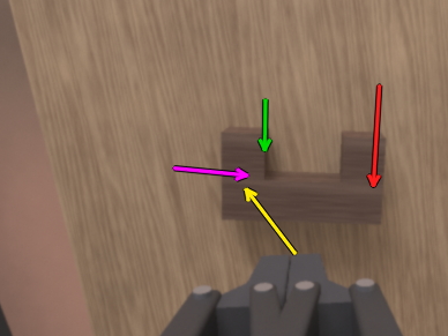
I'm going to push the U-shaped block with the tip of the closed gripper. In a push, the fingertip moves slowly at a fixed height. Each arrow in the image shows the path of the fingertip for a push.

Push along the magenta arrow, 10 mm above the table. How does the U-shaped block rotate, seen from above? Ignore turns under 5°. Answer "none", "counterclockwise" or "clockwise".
none
